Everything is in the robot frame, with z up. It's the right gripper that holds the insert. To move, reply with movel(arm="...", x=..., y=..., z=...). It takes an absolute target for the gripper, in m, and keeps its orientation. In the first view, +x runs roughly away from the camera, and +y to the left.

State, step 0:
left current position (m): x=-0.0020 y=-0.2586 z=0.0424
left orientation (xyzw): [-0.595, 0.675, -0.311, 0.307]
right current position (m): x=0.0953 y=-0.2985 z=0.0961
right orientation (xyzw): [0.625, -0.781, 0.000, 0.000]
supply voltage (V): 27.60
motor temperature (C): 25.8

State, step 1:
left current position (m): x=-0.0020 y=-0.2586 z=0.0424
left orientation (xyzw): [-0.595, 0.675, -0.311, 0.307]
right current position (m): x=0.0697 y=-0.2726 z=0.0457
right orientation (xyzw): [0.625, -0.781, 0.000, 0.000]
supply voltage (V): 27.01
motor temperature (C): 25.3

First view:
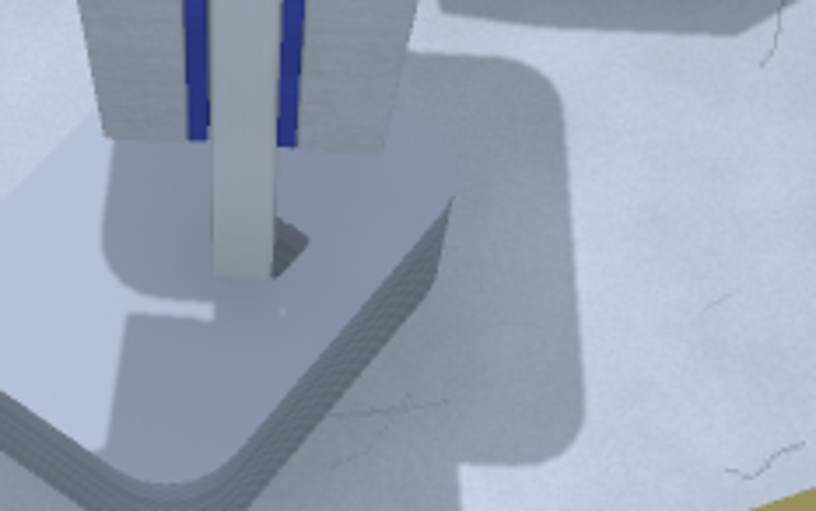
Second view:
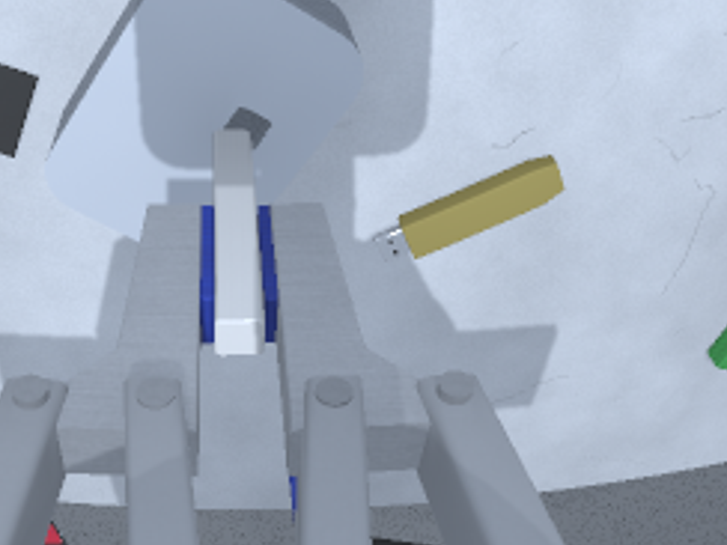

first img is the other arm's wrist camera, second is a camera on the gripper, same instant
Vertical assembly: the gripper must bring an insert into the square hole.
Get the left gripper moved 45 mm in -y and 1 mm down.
movel(arm="left", x=-0.0020, y=-0.3036, z=0.0414)

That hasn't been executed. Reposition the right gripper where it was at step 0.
movel(arm="right", x=0.0953, y=-0.2985, z=0.0961)

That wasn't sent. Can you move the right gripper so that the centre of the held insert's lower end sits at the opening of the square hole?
movel(arm="right", x=0.0718, y=-0.2760, z=0.0444)
